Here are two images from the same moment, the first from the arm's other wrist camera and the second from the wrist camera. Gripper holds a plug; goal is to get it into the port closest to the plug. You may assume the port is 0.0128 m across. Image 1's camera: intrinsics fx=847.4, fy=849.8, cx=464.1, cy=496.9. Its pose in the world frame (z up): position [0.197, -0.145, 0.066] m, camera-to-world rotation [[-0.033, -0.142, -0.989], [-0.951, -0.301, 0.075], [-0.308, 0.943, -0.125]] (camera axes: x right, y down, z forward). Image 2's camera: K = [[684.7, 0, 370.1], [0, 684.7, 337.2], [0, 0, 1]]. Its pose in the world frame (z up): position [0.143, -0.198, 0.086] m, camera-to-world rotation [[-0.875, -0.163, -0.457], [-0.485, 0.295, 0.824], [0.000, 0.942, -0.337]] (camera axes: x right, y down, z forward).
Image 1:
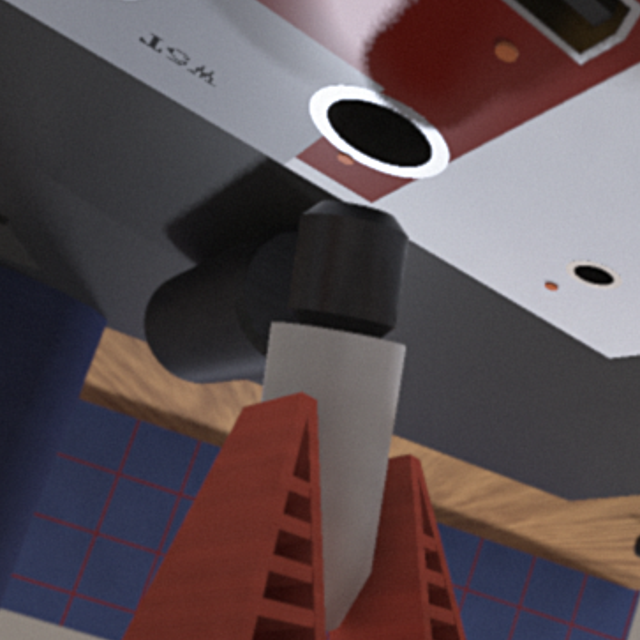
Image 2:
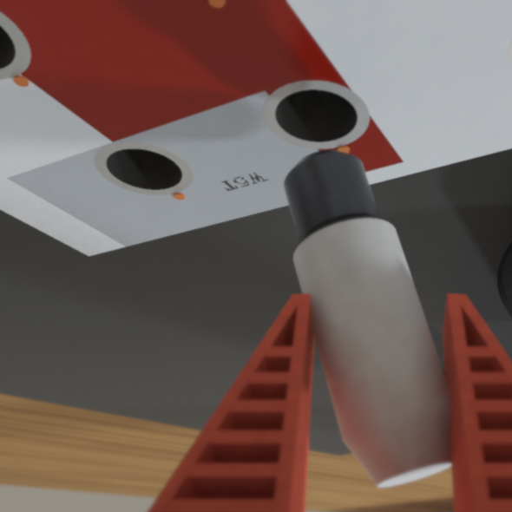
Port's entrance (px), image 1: (379, 134)
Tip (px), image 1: (357, 211)
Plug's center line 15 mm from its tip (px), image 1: (338, 343)
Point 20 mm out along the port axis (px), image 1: (322, 294)
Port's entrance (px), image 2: (316, 117)
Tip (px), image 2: (320, 167)
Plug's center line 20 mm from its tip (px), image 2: (356, 284)
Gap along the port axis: 9.2 mm
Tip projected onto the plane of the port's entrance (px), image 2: (322, 117)
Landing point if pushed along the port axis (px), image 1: (383, 139)
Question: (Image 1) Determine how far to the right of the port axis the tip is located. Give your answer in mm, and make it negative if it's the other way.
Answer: +0.6
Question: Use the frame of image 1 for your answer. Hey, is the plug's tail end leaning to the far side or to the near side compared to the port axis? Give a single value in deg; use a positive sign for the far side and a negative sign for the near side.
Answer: +11.3
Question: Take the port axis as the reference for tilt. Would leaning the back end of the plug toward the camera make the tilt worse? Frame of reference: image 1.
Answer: No
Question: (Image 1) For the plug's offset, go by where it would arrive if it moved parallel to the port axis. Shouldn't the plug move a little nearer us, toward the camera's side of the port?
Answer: Yes
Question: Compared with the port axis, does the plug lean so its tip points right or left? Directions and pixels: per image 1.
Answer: Left
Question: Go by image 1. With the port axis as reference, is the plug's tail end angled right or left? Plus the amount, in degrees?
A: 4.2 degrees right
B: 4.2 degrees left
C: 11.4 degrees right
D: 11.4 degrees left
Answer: C
